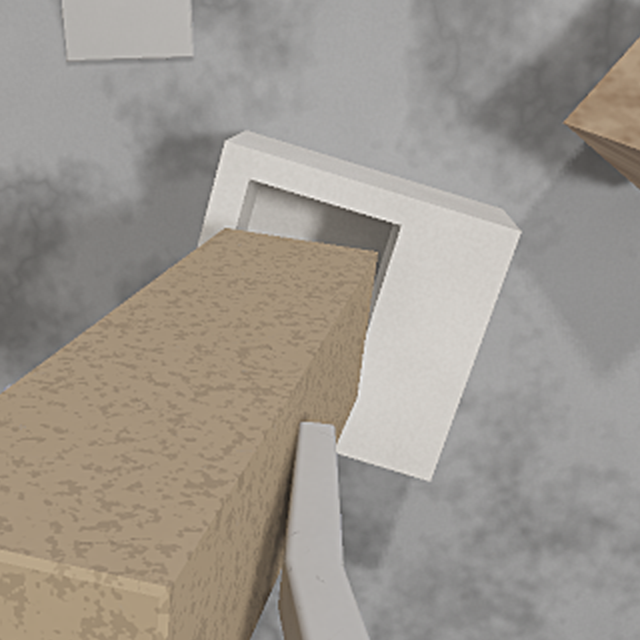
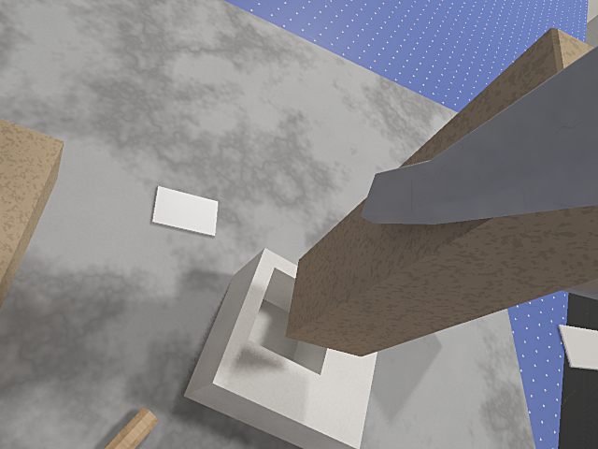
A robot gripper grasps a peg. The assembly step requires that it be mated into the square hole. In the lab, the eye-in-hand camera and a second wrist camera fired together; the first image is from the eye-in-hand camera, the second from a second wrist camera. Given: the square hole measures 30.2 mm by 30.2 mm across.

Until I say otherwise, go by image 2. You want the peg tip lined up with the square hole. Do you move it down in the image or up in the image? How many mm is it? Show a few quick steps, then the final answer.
Tip at [328, 307], square hole at [296, 319]
Gap along the axis ≈ 22.0 mm
Pushed straight in, it lands at [296, 324]
Its miss has a component of 4.1 px down in the image
Scale that way ≈ 2.76 px/mm
Offset = 4.1 / 2.76 = 1.5 mm
So: up, 1.5 mm
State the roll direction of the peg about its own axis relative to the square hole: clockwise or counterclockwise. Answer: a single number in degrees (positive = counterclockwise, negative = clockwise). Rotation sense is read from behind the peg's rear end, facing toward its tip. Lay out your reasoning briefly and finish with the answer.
Across its tip, its midline runs from [323, 345] to [333, 272]
Matched to the square hole, that would run from [317, 343] to [338, 275]
So it's rolled about 10° counterclockwise
So: 10
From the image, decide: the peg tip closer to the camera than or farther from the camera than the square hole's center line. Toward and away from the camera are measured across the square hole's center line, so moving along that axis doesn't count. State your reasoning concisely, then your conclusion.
Image 2: tip at [328, 307], square hole at [296, 319]
Image 1: tip at [293, 313], square hole at [303, 277]
Let g be the gap along the axis, d the offset away from image 2's camera, and s the offset downward in image 2
s ≈ 1.5 mm
In image 2 it looks 11.1 mm out along the axis: 0.55 g + 0.84 d - 0.01 s = 11.1
In image 1 it looks 6.5 mm out along the axis: 0.21 g - 0.78 d + 0.59 s = 6.5
Solving: g = 22.1 mm, d = -1.2 mm
So: closer
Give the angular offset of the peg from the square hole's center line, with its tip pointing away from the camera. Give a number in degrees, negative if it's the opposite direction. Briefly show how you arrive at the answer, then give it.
Tip at [328, 307]
50 mm back along its center line: [414, 257]
If it were straight, that would be at [435, 252]
The difference has a component of 19.3 px closer to the camera
At about 2.66 px/mm, that's 19.3 / 2.66 = 7.3 mm
Its rear end leans asin(7.3 / 50) = 8° that way, so its tip points farther from the camera
So: 8
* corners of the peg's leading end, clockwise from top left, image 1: [229, 230], [374, 254], [355, 392], [217, 367]
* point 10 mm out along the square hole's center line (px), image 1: [299, 288]
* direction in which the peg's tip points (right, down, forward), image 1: [0.21, -0.35, 0.91]
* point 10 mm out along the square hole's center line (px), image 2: [310, 312]
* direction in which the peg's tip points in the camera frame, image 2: [-0.36, 0.40, 0.84]
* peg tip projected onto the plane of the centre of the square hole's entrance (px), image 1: [302, 286]
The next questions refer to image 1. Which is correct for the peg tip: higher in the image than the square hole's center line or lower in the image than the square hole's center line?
lower
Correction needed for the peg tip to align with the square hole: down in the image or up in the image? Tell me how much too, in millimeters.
up, 1.8 mm
